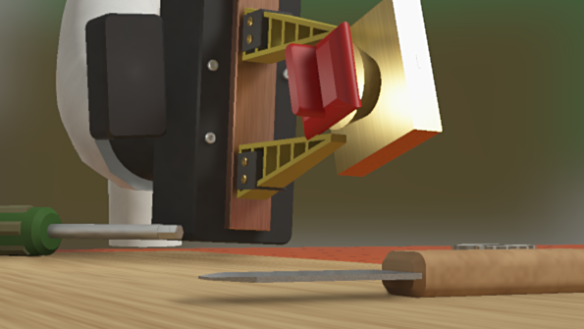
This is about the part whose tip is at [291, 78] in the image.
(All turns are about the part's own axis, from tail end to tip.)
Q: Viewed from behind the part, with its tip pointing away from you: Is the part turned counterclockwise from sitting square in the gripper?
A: no
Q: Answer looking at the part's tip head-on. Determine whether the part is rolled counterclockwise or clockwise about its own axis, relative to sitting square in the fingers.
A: counterclockwise
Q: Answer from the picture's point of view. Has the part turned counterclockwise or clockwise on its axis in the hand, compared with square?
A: counterclockwise
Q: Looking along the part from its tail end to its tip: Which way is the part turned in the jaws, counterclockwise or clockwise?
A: clockwise
